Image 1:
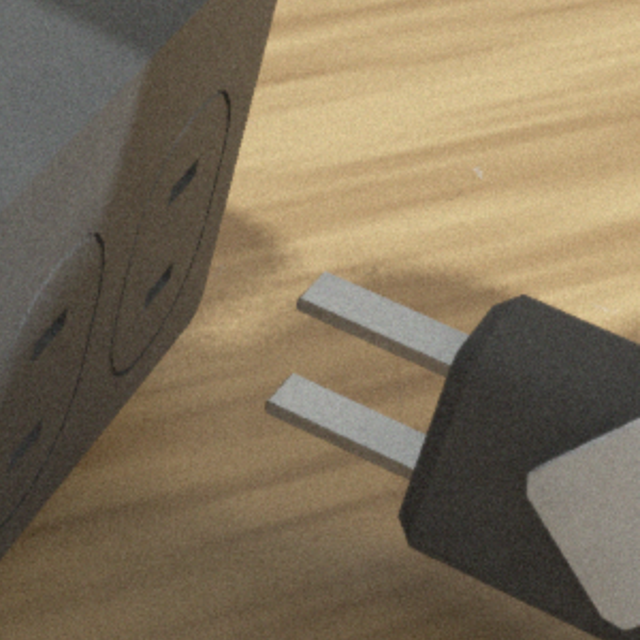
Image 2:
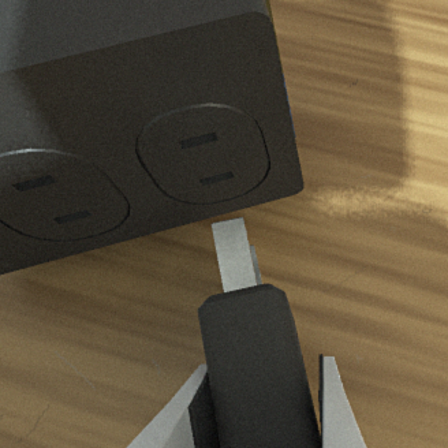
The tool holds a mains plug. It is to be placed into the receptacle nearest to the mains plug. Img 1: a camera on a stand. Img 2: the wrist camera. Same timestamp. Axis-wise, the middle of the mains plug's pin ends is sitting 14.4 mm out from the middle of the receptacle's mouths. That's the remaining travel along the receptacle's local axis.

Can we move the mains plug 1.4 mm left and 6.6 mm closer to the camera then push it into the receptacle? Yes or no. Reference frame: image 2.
No. Swing the mains plug's back end 3° right, pivoting on its tip. Then make that move, and guide it straight in.
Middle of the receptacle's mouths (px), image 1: (170, 235)
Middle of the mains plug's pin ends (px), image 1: (291, 340)
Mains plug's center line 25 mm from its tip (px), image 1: (528, 449)
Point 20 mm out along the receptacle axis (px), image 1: (358, 310)
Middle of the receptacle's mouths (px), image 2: (208, 160)
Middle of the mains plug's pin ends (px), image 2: (234, 235)
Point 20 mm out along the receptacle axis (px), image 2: (229, 244)
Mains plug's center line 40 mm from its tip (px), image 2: (271, 420)
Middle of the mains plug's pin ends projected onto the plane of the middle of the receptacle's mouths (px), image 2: (219, 178)
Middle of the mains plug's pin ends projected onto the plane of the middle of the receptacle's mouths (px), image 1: (159, 287)
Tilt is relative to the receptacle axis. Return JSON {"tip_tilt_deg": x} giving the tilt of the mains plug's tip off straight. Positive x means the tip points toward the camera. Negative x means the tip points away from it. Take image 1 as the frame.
{"tip_tilt_deg": -2}
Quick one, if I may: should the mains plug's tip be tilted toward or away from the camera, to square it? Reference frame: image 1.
Toward
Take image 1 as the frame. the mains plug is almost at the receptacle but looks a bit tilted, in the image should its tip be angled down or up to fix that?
its tip should be angled down.
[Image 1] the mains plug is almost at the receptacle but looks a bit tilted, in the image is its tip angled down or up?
its tip is angled up.
